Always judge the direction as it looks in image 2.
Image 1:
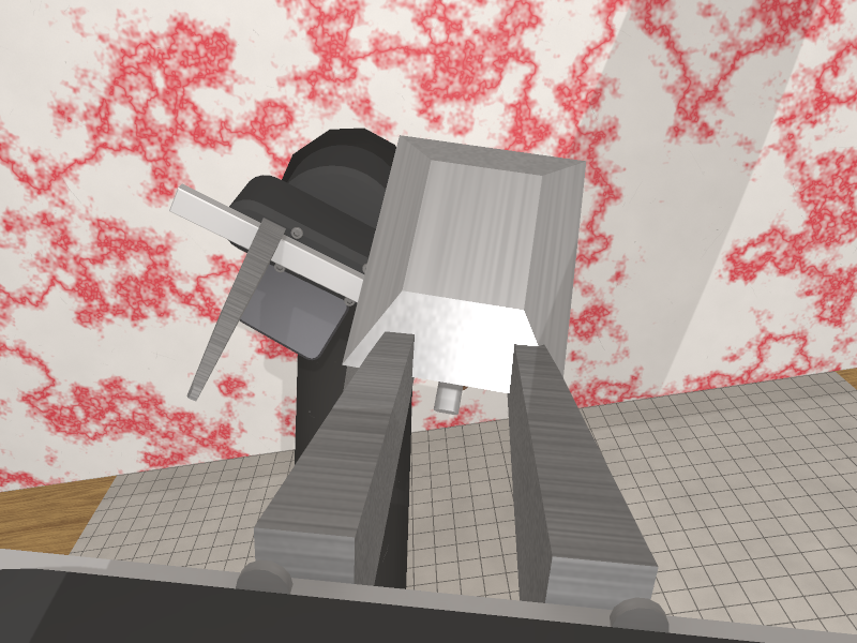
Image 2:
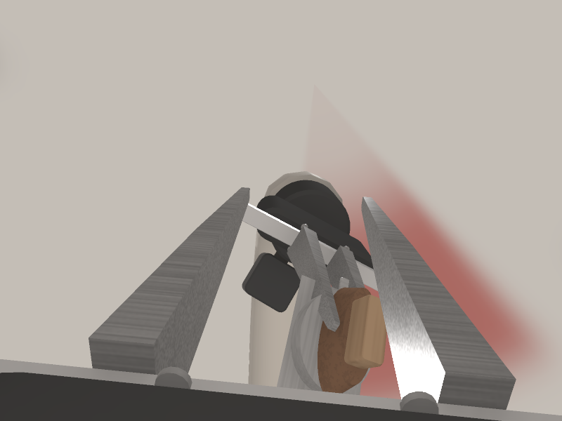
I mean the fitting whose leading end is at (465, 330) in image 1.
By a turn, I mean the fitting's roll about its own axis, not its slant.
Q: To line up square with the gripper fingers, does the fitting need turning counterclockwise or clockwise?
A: Clockwise
